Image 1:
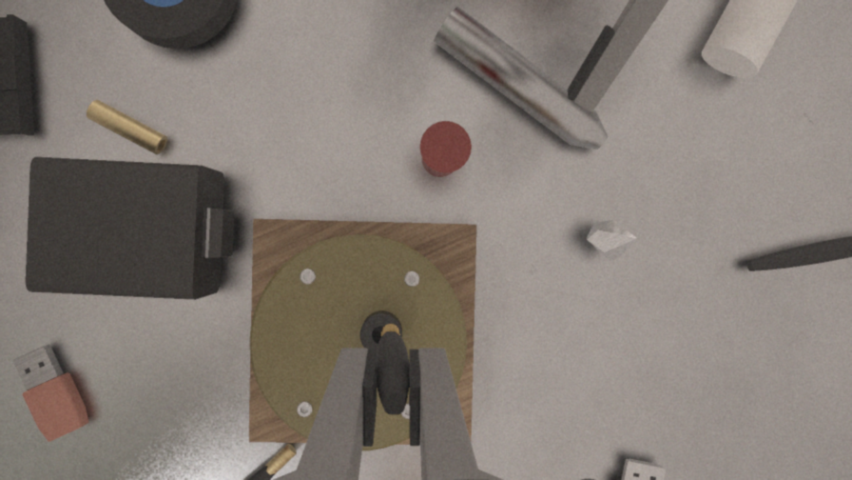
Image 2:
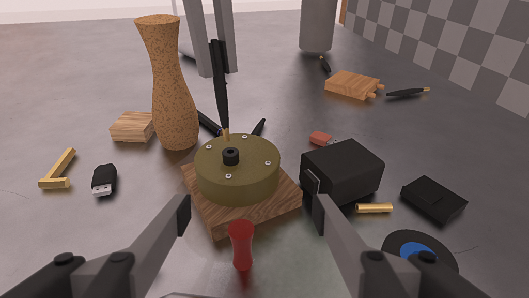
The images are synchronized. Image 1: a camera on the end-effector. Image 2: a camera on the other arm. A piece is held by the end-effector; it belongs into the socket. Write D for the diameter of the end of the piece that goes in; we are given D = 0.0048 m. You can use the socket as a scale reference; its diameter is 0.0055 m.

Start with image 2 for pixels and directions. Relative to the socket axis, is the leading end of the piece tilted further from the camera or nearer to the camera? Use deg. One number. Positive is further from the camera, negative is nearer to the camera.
-1
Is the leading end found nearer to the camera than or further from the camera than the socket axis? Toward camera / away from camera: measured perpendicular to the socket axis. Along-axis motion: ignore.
nearer
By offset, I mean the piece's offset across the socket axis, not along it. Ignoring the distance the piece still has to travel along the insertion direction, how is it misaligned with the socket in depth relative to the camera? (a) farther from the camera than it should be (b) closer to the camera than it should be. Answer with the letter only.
b
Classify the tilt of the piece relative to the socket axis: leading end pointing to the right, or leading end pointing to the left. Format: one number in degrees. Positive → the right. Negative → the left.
2
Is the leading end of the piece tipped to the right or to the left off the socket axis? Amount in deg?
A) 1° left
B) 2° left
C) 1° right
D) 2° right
D
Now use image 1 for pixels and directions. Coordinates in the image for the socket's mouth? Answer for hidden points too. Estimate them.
[380, 335]
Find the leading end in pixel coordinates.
[390, 332]
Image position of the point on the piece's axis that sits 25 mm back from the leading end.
[391, 351]
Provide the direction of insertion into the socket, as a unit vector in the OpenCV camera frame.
[-0.03, -0.02, 1.00]
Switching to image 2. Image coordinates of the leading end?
[226, 140]
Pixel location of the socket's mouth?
[230, 151]
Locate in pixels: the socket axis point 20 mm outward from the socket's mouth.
[228, 128]
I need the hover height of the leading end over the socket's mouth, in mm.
12.5 mm
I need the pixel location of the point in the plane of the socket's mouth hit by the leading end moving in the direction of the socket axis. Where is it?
[228, 154]
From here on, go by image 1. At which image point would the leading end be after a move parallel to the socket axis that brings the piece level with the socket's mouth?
[391, 326]
